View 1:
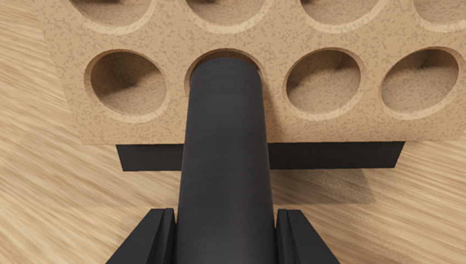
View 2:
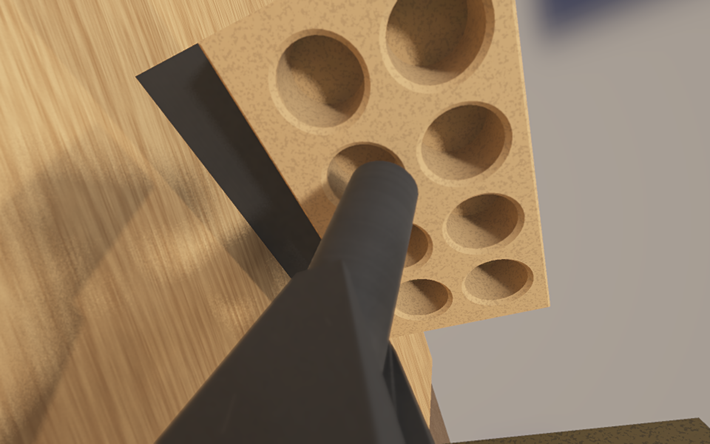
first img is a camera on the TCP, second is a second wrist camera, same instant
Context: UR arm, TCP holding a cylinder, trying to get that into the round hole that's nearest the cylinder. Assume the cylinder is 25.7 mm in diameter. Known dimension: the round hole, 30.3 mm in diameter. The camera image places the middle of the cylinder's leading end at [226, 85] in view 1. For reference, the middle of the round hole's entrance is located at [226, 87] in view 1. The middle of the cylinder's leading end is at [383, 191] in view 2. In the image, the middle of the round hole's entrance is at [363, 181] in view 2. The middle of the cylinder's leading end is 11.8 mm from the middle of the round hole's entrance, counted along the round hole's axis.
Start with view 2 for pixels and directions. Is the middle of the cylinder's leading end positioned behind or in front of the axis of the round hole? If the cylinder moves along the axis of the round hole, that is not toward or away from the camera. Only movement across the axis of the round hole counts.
in front
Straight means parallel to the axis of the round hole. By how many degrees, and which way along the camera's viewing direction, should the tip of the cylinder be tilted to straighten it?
4° away from the camera
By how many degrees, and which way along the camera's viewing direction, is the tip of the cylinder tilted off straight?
4° toward the camera
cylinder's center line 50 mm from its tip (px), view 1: [225, 216]
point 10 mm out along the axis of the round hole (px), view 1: [226, 101]
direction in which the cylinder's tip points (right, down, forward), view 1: [0.00, -0.78, 0.62]
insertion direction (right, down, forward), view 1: [-0.02, -0.62, 0.78]
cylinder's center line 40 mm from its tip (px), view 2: [355, 275]
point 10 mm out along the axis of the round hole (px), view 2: [363, 195]
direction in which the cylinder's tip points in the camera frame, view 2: [0.26, -0.66, 0.71]
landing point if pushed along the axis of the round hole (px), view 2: [382, 174]
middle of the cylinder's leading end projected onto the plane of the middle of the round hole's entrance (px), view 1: [225, 70]
